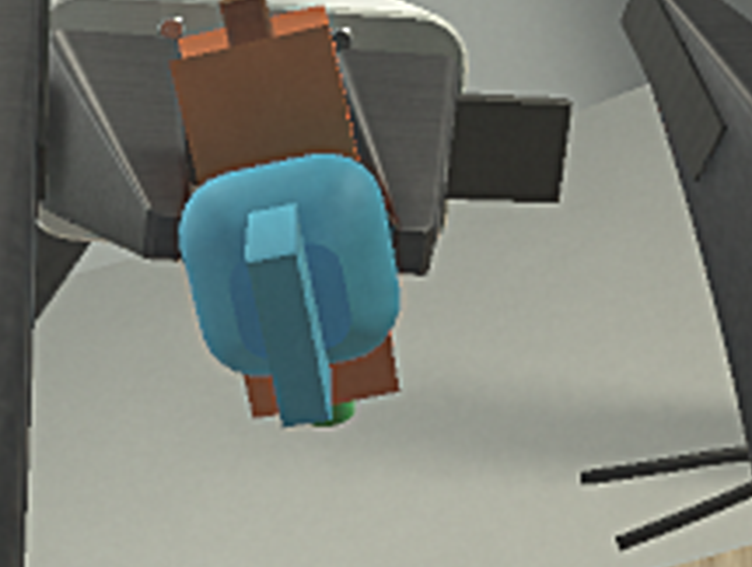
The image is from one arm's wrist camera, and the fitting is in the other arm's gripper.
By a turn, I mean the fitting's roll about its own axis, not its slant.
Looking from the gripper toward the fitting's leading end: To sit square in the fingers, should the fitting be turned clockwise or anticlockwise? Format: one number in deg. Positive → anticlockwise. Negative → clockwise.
19
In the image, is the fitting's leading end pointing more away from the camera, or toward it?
Toward
